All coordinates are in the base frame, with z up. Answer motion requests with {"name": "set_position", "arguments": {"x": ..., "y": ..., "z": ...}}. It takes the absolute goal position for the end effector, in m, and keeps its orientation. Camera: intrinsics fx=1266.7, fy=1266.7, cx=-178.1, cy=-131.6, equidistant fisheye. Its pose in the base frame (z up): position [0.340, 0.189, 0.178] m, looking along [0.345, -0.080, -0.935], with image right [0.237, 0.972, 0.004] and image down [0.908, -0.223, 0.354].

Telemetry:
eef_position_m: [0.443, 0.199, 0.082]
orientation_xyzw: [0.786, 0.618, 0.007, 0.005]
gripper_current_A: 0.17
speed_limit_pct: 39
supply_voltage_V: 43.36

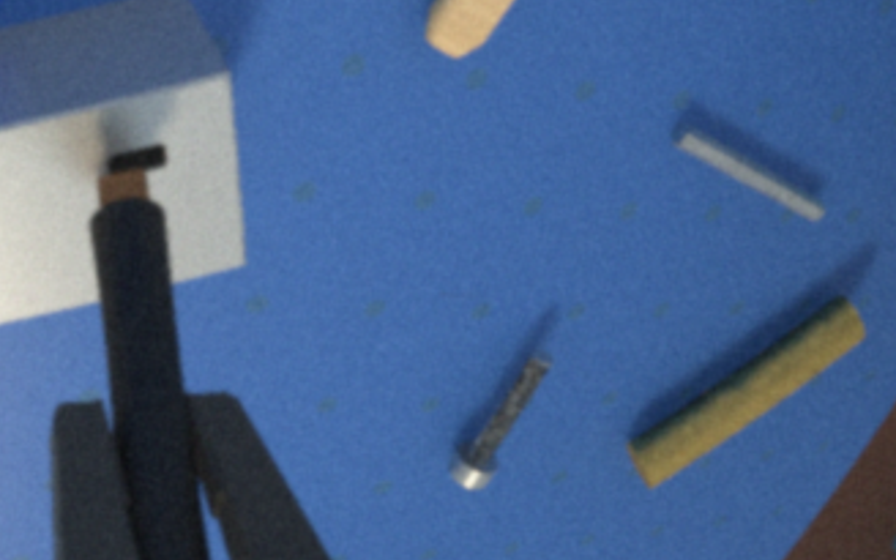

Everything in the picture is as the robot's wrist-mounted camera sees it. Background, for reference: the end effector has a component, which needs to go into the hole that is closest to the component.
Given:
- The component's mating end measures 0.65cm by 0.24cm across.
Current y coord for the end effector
0.199 m
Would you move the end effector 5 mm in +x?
{"name": "set_position", "arguments": {"x": 0.448, "y": 0.199, "z": 0.082}}
